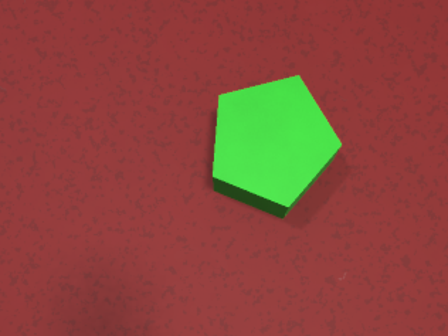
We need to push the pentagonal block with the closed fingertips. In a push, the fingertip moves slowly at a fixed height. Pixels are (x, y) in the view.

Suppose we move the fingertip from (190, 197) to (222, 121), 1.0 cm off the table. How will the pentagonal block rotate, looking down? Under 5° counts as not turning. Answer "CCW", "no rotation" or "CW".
CW
